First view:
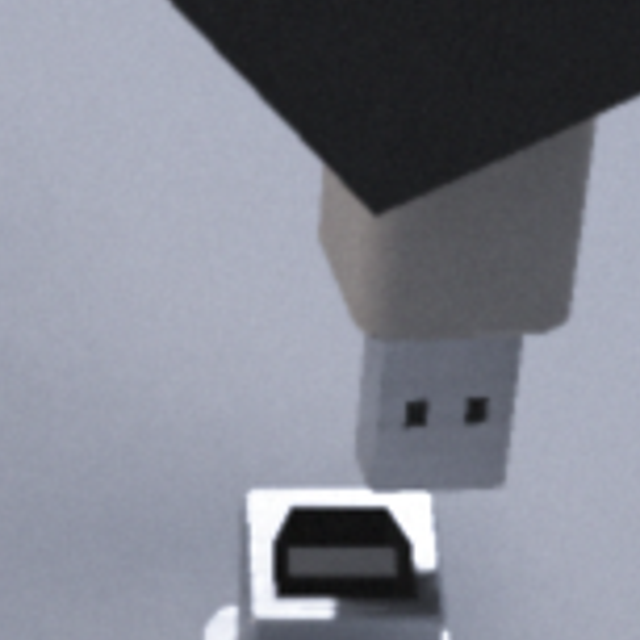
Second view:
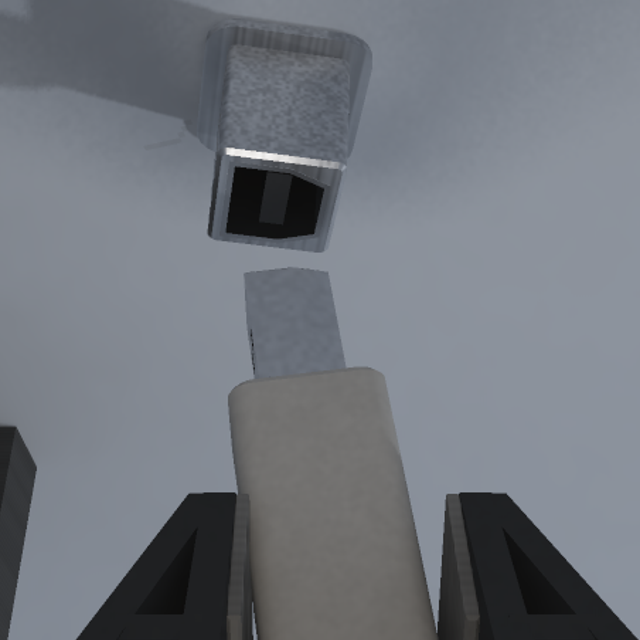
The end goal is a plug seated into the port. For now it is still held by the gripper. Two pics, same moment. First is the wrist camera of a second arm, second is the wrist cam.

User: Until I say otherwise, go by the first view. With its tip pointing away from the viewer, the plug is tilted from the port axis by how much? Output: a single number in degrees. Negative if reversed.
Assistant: -11
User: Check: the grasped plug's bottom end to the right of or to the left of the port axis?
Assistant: Right
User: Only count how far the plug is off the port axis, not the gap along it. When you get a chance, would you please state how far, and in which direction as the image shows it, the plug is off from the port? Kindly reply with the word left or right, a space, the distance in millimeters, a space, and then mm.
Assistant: right 4.2 mm
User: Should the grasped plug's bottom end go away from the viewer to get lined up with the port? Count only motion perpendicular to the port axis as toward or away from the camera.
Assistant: No
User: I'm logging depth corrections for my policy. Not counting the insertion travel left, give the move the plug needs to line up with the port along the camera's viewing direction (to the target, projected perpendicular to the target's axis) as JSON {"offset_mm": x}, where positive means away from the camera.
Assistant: {"offset_mm": -2.5}
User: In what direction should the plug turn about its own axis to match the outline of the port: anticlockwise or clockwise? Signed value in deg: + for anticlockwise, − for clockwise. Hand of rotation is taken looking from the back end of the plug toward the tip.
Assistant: -8
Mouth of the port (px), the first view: (343, 552)
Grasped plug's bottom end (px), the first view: (422, 459)
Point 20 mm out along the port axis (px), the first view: (365, 300)
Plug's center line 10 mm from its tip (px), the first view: (437, 313)
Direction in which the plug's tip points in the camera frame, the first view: [-0.11, 0.83, 0.55]
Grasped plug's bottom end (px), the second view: (286, 294)
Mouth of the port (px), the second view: (274, 205)
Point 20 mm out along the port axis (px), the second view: (262, 394)
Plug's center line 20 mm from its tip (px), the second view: (319, 494)
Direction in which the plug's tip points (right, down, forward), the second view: [-0.14, -0.85, 0.50]
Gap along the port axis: 6.0 mm
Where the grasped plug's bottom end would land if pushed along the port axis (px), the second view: (289, 241)
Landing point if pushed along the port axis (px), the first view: (414, 529)
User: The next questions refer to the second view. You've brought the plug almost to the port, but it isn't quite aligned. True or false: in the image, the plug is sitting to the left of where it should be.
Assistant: False
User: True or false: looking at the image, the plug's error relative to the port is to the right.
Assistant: True
